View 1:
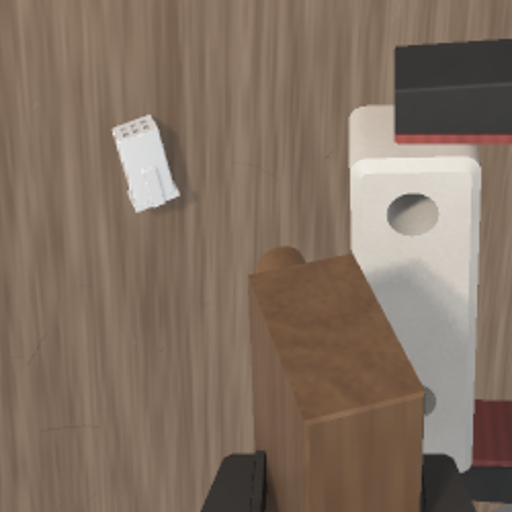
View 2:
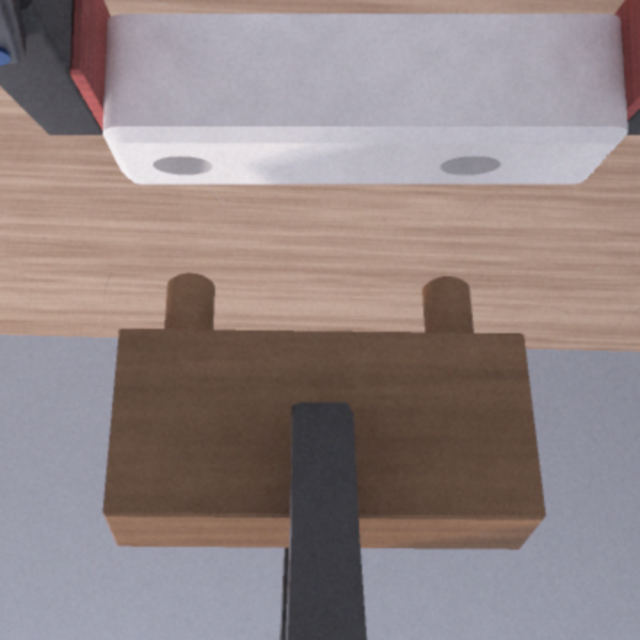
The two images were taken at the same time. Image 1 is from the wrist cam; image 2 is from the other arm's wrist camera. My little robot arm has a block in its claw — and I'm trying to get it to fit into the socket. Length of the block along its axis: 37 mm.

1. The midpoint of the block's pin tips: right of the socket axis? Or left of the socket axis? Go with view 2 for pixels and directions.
Left

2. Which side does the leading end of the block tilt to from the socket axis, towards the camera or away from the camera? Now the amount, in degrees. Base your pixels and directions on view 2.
Away, 18°

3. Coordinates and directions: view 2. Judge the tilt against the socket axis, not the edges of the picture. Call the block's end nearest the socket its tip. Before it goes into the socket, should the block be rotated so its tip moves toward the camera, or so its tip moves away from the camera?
It should be rotated so its tip moves toward the camera.

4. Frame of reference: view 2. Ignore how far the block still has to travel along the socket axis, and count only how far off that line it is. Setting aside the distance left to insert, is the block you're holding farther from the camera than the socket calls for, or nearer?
Farther

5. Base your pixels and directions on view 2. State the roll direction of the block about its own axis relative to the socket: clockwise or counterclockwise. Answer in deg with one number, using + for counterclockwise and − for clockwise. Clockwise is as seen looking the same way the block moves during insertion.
-1
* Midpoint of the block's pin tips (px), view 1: (281, 366)
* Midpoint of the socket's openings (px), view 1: (412, 312)
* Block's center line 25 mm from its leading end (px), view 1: (334, 502)
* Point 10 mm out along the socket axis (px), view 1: (416, 359)
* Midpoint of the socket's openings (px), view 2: (326, 165)
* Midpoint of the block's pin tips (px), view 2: (318, 284)
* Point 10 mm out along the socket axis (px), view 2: (327, 241)
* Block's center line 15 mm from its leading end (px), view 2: (320, 379)
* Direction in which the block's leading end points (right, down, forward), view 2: [0.00, -0.88, 0.48]
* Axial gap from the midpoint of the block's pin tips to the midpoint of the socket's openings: 11.4 mm
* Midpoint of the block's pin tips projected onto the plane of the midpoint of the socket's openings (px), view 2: (318, 208)
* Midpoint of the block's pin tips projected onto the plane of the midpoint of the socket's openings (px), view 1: (285, 312)

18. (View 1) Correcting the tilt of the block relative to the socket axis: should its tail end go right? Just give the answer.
No

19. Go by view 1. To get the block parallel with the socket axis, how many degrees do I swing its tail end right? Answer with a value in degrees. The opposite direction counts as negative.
-18
